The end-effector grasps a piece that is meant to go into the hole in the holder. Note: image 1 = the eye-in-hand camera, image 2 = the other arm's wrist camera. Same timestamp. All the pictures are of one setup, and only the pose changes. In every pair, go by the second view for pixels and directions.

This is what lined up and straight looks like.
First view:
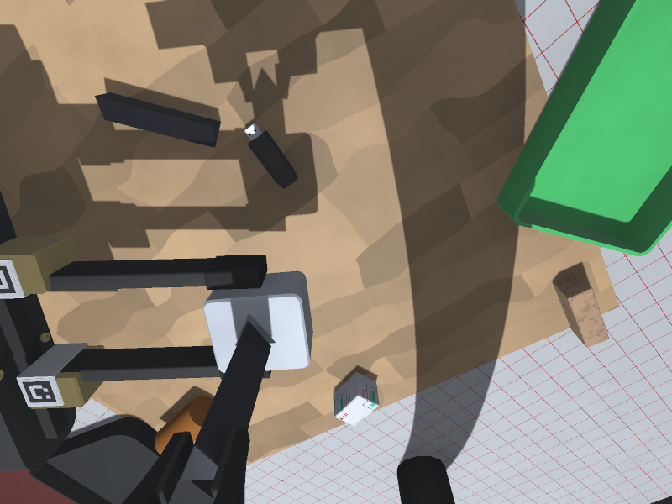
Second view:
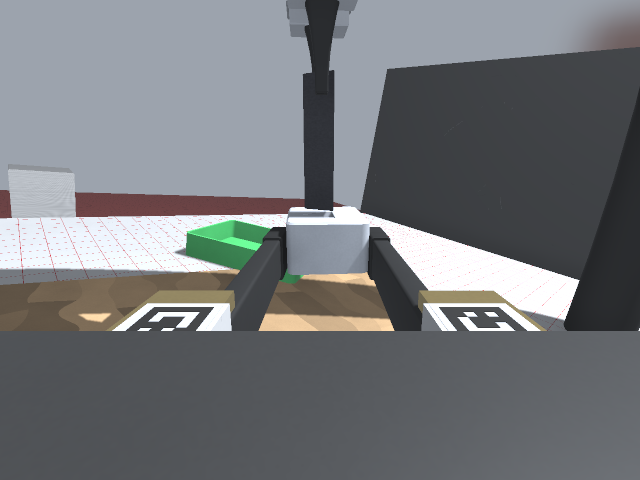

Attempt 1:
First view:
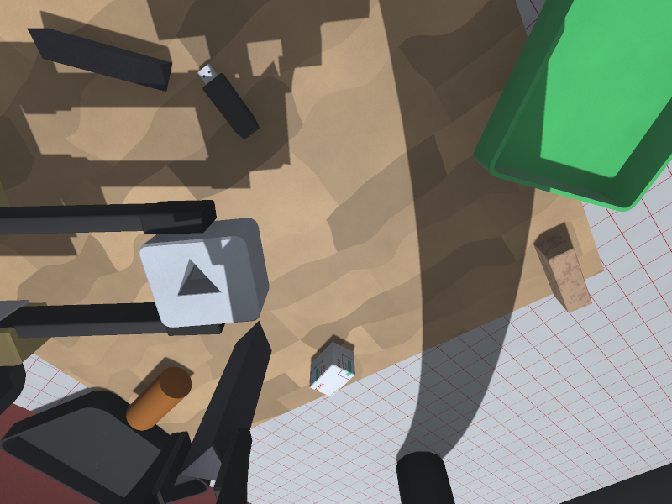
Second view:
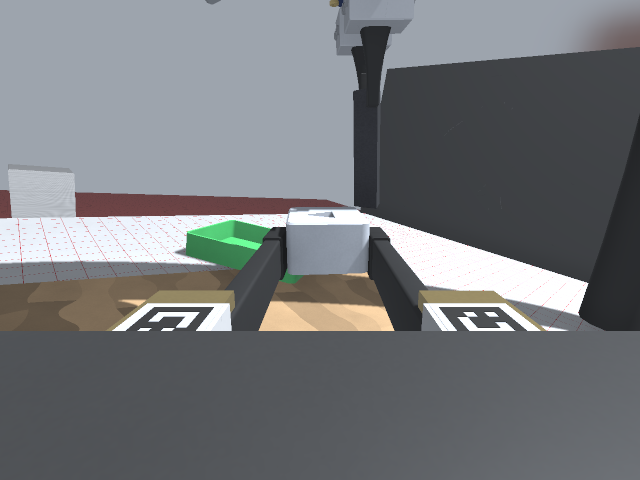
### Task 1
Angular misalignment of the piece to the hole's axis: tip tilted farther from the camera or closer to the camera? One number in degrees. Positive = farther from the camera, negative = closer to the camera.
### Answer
0
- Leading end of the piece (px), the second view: (369, 206)
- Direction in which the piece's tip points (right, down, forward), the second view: [0.03, 0.97, 0.26]

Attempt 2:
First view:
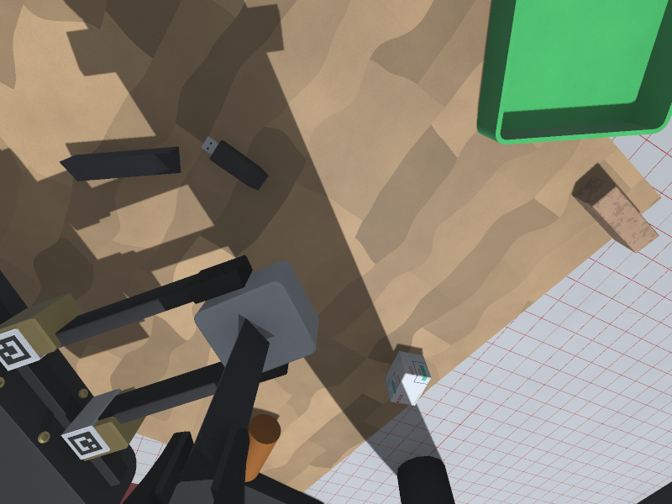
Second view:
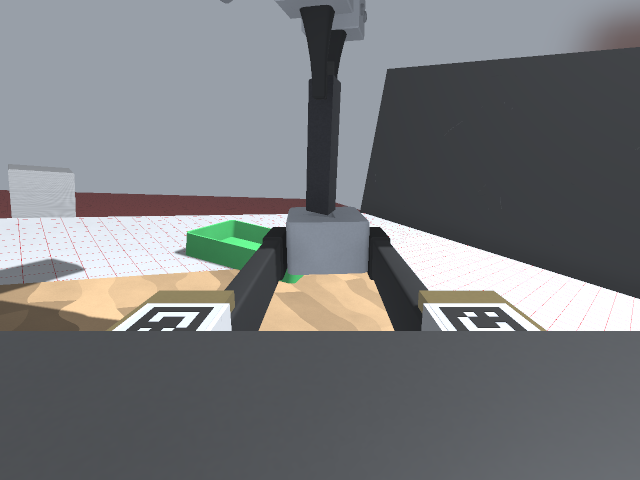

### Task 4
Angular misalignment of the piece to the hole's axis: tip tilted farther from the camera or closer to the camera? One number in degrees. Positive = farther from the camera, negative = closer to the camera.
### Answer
0
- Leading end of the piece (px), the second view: (322, 212)
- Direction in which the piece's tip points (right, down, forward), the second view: [-0.04, 0.97, 0.25]

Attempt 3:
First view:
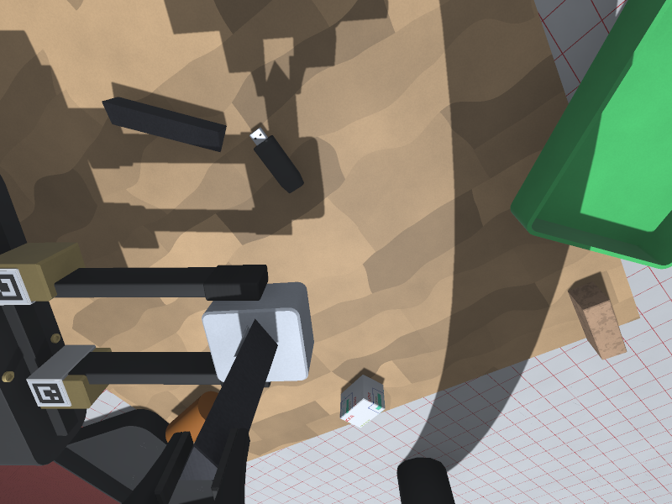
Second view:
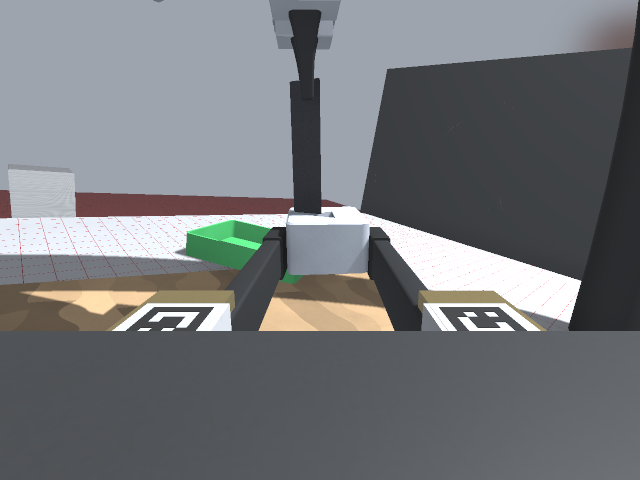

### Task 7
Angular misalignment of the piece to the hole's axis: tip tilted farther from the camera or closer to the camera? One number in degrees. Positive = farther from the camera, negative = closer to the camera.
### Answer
0
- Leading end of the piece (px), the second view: (311, 211)
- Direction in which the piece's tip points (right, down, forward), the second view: [0.01, 0.97, 0.25]

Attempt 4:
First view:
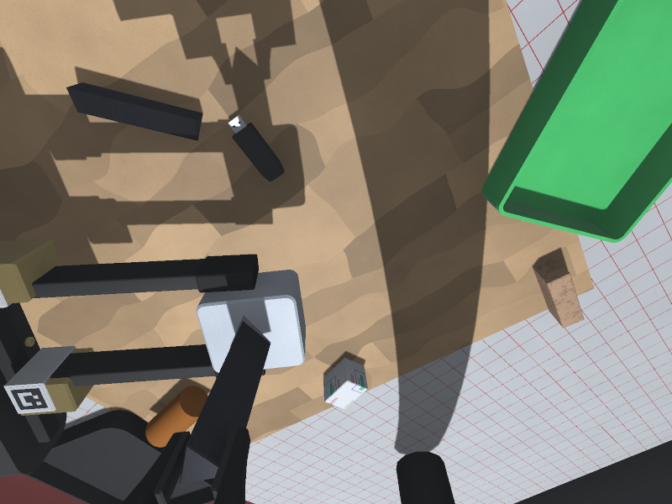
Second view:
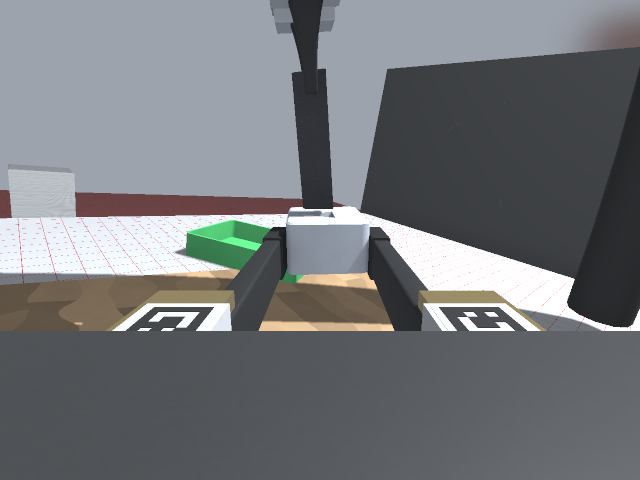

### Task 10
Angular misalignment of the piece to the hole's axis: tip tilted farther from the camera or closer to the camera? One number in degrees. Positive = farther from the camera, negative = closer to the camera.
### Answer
3
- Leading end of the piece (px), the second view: (320, 206)
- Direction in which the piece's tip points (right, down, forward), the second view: [0.06, 0.95, 0.31]

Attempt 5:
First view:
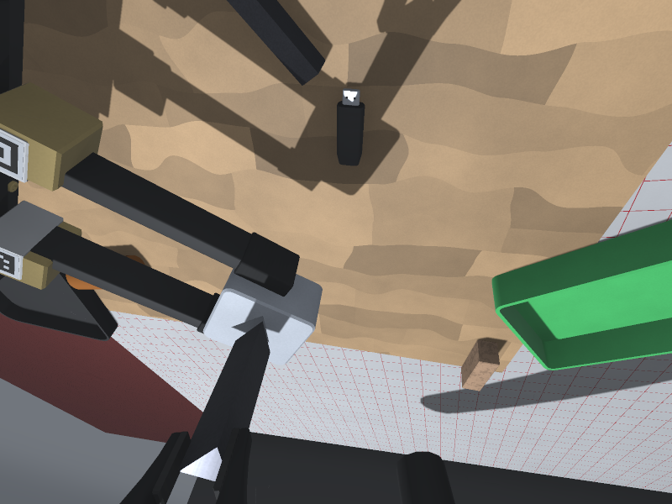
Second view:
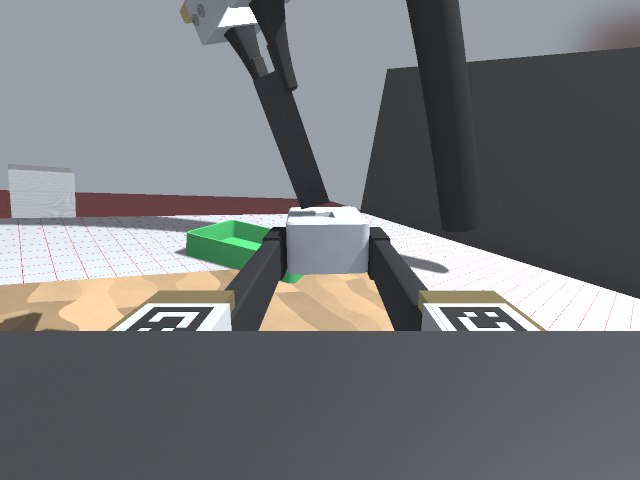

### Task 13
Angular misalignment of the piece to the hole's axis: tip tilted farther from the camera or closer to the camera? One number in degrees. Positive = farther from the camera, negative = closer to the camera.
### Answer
5
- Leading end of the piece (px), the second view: (318, 203)
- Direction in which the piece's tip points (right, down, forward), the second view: [0.32, 0.89, 0.33]
